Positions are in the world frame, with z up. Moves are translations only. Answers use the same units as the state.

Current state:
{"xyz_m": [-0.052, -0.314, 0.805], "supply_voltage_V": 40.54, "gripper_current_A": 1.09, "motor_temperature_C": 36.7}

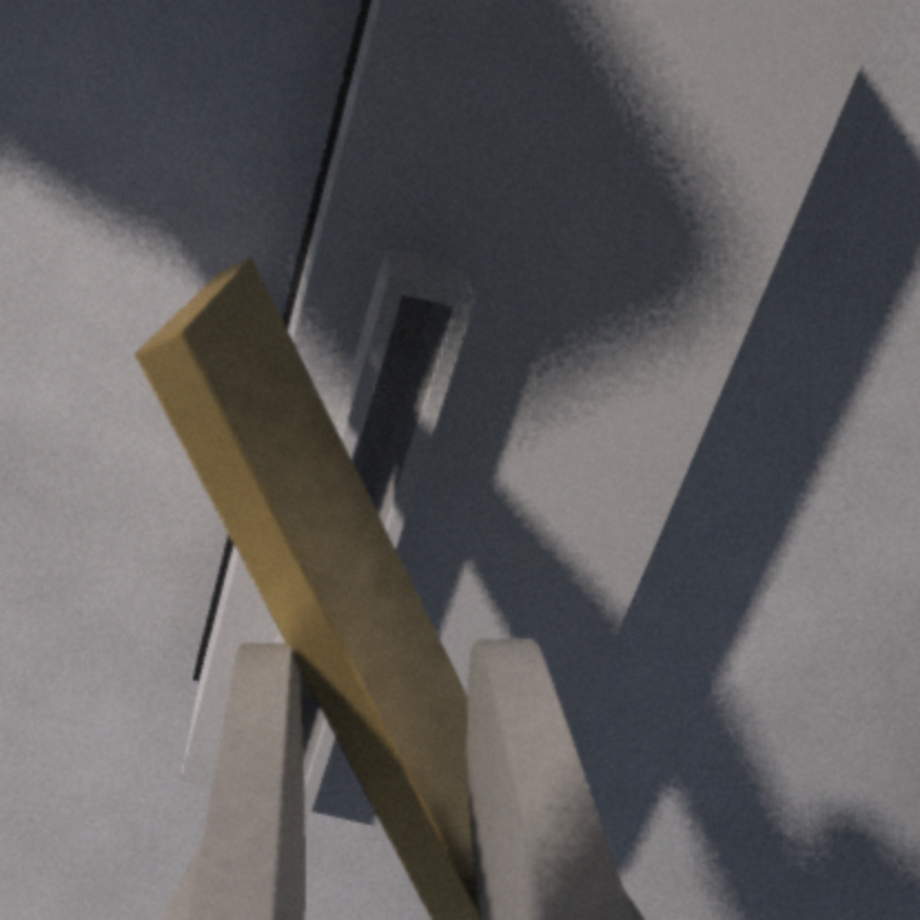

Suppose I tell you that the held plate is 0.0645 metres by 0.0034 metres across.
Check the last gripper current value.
1.09 A
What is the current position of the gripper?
[-0.052, -0.314, 0.805]
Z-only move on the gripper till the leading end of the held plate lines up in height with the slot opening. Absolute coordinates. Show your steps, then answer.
Now at [-0.052, -0.314, 0.805]
Move by [0.000, 0.000, -0.013]
x: -0.052 + 0.000 = -0.052
y: -0.314 + 0.000 = -0.314
z: 0.805 - 0.013 = 0.792
Final answer: [-0.052, -0.314, 0.792]
